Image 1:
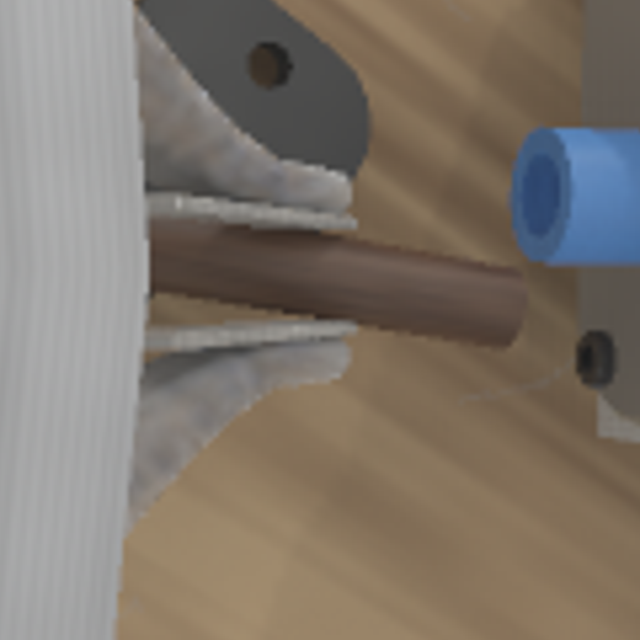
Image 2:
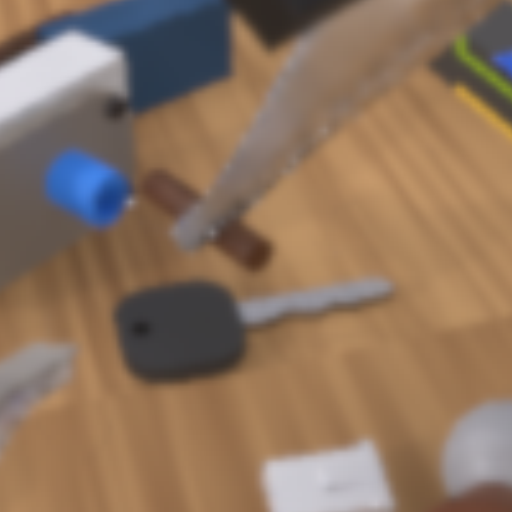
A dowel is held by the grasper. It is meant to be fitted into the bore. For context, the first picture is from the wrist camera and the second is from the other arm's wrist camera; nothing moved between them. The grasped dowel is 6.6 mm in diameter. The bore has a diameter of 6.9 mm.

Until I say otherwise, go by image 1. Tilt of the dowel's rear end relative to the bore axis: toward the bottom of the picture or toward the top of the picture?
Up
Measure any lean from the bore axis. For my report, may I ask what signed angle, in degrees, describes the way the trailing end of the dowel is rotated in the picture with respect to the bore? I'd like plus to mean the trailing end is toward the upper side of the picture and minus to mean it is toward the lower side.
+8°
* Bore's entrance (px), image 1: [540, 194]
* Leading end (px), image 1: [507, 308]
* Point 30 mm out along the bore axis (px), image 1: [181, 180]
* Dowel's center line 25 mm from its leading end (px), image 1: [212, 256]
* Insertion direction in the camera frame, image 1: [0.90, 0.01, 0.43]
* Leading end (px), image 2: [154, 183]
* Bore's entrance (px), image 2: [109, 200]
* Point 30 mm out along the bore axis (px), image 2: [226, 264]
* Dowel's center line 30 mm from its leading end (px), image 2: [256, 253]
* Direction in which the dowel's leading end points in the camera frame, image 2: [-0.60, -0.40, 0.70]
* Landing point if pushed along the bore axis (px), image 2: [144, 177]
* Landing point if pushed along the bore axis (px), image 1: [539, 309]
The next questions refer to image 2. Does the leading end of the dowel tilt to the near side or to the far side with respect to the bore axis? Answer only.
Far side
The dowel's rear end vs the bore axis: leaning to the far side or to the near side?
Near side
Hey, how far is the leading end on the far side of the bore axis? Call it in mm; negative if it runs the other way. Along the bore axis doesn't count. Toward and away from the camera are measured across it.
6.1
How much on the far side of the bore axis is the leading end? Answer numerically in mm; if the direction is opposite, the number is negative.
6.1
